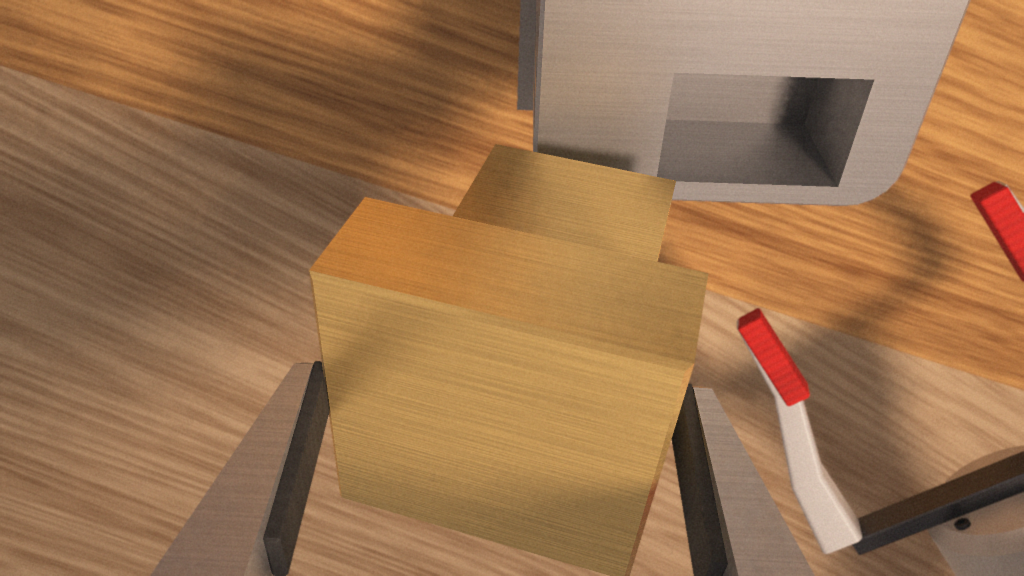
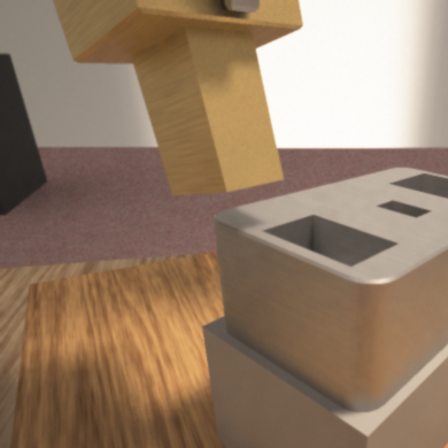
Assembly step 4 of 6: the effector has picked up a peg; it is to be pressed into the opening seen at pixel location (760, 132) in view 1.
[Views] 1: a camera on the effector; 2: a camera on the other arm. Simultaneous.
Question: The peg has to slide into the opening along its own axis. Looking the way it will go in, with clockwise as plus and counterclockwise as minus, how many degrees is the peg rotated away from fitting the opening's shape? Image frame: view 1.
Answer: +2.1°

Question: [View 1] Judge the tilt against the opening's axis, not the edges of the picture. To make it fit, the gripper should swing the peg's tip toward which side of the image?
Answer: Left

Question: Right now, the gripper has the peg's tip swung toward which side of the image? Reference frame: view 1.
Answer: Right

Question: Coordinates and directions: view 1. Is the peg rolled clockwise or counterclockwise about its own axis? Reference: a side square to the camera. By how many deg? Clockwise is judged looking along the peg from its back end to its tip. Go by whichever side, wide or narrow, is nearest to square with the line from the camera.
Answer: counterclockwise, 11.2 deg
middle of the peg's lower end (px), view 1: (577, 207)
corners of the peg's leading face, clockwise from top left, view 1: (495, 143), (676, 180), (655, 268), (490, 231)
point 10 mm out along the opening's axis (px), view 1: (769, 154)
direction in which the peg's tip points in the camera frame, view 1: [0.28, -0.62, 0.74]
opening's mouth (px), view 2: (329, 237)
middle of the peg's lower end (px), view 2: (226, 187)
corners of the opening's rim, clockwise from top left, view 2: (261, 230), (313, 214), (399, 243), (351, 266)
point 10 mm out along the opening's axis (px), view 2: (330, 212)
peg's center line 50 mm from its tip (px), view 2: (190, 48)
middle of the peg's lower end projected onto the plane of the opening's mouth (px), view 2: (229, 218)
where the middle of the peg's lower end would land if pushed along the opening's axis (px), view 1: (575, 178)

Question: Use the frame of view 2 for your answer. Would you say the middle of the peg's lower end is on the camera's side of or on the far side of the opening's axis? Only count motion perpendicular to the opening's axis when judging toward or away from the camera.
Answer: far side
